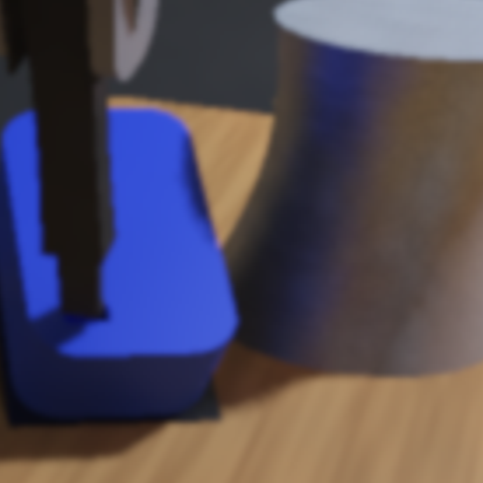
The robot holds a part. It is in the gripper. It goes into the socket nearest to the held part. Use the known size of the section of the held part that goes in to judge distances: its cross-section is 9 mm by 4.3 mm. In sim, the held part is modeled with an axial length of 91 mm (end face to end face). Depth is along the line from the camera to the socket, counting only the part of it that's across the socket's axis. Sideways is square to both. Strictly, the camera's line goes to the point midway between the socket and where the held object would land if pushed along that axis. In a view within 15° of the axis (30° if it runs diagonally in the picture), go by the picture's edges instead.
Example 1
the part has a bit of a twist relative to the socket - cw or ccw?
cw

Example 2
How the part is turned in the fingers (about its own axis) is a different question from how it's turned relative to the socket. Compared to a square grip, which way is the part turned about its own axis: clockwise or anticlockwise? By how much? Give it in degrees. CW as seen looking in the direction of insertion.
Anticlockwise, 7 deg

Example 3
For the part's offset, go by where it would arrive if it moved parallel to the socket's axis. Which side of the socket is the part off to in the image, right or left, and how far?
Left, 1 mm

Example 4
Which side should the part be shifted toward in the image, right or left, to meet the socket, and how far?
Right, 1 mm

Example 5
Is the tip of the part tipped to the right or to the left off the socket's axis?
Right

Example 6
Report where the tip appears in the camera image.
(81, 309)

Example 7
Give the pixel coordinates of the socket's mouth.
(86, 313)

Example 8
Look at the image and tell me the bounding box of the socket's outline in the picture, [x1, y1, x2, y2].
[61, 302, 111, 323]

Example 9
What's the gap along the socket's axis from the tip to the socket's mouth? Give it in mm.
1 mm

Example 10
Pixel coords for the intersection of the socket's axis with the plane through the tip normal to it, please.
(88, 309)

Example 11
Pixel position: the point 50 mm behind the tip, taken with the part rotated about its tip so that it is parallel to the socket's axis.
(143, 119)

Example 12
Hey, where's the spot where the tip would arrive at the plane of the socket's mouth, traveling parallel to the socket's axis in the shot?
(80, 313)
